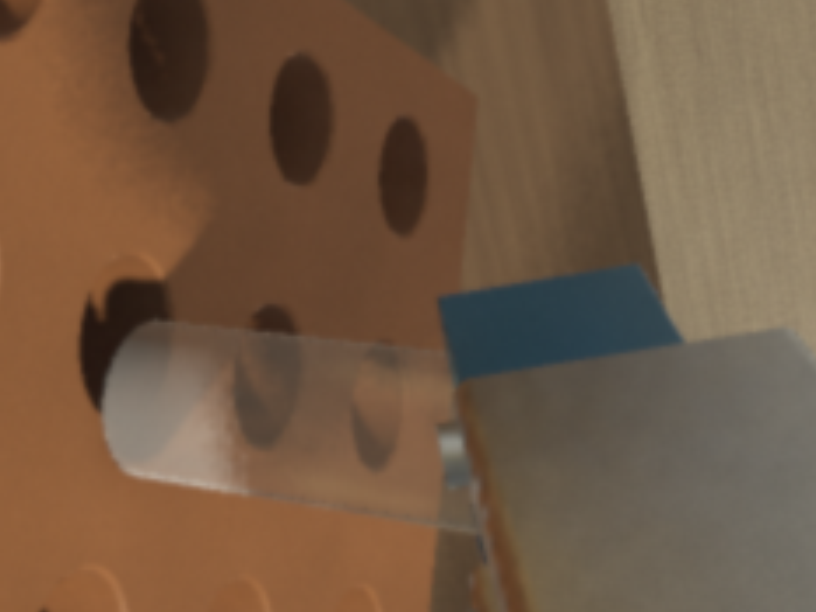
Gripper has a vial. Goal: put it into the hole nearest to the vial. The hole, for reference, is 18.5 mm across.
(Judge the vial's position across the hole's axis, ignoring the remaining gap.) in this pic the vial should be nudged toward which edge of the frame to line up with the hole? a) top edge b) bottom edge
a

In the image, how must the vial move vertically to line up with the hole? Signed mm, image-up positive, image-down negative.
+6.7 mm

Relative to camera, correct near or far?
Near

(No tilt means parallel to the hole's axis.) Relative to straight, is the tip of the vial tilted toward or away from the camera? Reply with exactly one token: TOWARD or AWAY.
AWAY

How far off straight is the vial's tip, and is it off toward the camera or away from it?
2°, away from the camera
